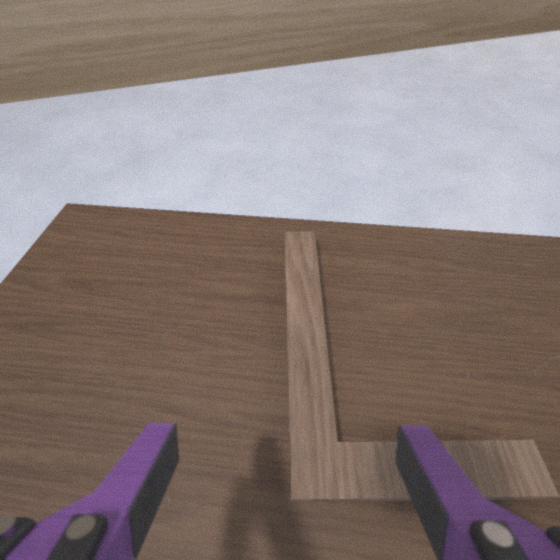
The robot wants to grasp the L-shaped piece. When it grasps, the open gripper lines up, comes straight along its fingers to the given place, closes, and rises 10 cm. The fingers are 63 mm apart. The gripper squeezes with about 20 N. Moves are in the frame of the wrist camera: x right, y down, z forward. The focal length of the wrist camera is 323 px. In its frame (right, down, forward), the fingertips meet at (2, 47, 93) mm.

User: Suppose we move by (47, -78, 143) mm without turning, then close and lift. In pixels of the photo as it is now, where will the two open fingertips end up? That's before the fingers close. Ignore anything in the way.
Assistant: (303, 237) and (390, 237)

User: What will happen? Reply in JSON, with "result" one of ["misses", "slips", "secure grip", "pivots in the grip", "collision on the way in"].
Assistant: {"result": "collision on the way in"}

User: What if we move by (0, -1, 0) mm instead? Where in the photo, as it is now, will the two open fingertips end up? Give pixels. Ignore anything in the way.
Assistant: (178, 439) and (396, 441)

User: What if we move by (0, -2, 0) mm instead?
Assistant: (178, 435) and (396, 437)

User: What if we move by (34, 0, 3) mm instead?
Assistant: (295, 437) and (508, 439)

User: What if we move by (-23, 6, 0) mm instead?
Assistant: (100, 462) and (317, 465)
